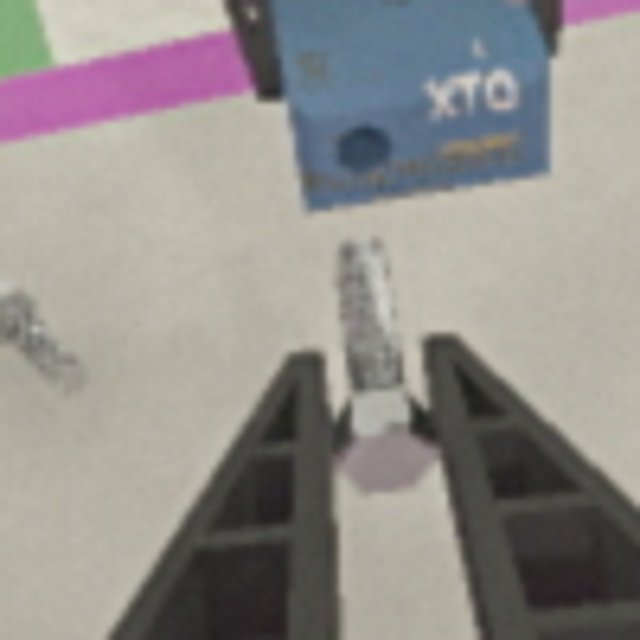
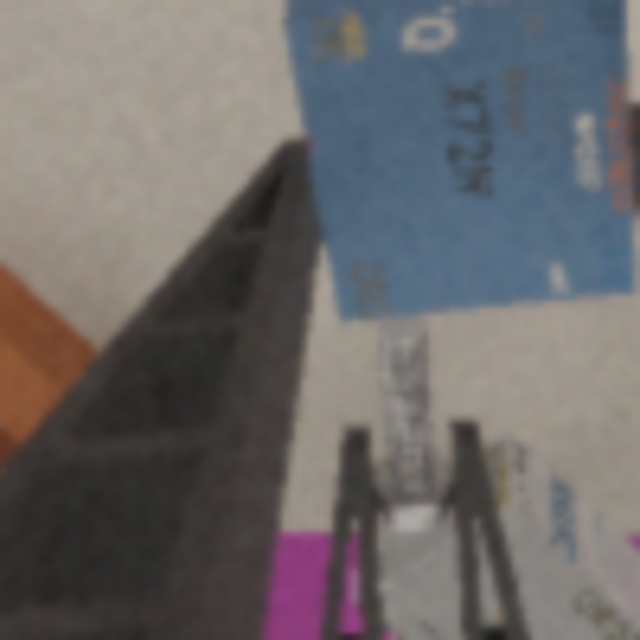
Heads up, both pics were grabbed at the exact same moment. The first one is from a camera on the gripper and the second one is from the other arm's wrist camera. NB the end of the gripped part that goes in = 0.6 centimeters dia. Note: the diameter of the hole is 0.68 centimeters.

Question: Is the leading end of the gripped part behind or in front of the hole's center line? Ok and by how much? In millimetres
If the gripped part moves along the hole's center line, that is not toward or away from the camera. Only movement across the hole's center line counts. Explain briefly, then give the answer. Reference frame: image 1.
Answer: Image 1: tip at (360, 254), hole at (363, 149)
Image 2: tip at (401, 323), hole at (414, 275)
Let g be the gap along the axis, d the offset away from image 1's camera, and s the offset to the right in image 1
s ≈ -3.0 mm
In image 1 it looks 11.4 mm out along the axis: 0.62 g + 0.78 d + 0.01 s = 11.4
In image 2 it looks 5.2 mm out along the axis: 0.7 g - 0.71 d + 0.1 s = 5.2
Solving: g = 12.6 mm, d = 4.7 mm
Final answer: 4.7 mm behind
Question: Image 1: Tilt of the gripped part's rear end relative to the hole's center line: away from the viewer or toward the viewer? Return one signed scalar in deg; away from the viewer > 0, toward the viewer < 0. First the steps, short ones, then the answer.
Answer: Tip at (360, 254)
30 mm back along its center line: (386, 456)
If it were straight, that would be at (403, 462)
The difference has a component of 8.5 px toward the viewer
At about 6.86 px/mm, that's 8.5 / 6.86 = 1.2 mm
Its rear end leans asin(1.2 / 30) = 2° that way, so its tip points away from the viewer
Final answer: -2
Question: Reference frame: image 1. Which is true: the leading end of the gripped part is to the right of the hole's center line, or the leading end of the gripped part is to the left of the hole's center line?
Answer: left
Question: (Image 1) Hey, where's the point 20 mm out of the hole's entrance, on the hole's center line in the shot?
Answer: (390, 264)
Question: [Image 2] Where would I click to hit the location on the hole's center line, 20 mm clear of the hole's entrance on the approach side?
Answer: (432, 399)
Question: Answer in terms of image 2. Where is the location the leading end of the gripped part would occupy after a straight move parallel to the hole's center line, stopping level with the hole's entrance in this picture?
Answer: (389, 245)
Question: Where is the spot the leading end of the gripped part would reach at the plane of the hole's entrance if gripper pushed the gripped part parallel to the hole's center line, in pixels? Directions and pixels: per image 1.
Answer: (345, 184)
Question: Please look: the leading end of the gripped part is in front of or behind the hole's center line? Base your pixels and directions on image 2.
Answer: behind
